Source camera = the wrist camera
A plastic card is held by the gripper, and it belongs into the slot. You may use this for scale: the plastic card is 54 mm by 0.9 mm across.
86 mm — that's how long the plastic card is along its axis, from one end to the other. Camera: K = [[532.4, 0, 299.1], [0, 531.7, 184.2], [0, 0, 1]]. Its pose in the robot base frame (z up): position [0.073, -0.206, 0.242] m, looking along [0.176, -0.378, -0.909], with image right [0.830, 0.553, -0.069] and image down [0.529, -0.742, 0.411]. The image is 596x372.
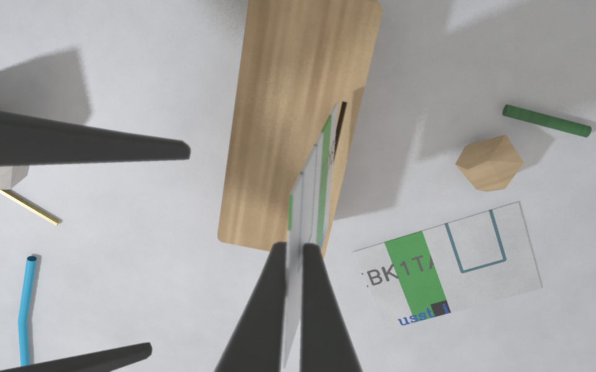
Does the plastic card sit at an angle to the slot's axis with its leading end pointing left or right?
Right
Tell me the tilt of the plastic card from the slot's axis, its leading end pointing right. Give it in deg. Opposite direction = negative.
+7
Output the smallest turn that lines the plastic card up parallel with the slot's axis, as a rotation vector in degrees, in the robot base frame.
[-3, 6, 0]
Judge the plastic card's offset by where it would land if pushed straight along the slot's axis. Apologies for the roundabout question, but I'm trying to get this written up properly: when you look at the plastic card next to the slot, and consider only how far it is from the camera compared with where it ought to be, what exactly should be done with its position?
Move it farther from the camera
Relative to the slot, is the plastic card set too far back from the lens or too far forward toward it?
Too far forward toward the lens, 1.7 mm.
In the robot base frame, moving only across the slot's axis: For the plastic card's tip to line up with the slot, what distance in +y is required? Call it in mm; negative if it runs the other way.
-1.7
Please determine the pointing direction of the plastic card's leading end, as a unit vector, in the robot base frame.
[0.11, 0.06, -0.99]
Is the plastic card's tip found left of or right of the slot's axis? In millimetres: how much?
0.5 mm right
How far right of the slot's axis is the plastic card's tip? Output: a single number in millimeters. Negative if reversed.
+0.5
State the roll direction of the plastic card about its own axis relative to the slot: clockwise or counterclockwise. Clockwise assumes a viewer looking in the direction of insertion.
Counterclockwise
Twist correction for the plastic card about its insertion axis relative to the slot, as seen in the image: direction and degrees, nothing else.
clockwise 8°
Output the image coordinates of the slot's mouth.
(330, 164)
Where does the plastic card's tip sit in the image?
(331, 167)
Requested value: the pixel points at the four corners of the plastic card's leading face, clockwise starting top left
(335, 105), (337, 105), (328, 223), (326, 222)
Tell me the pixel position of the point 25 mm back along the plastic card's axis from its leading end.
(322, 192)
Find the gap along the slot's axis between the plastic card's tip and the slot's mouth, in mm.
6.7
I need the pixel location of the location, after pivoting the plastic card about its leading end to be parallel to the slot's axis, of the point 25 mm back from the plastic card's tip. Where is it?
(330, 193)
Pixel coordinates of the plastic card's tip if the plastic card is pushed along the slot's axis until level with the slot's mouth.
(332, 161)
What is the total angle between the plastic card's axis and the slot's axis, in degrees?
7
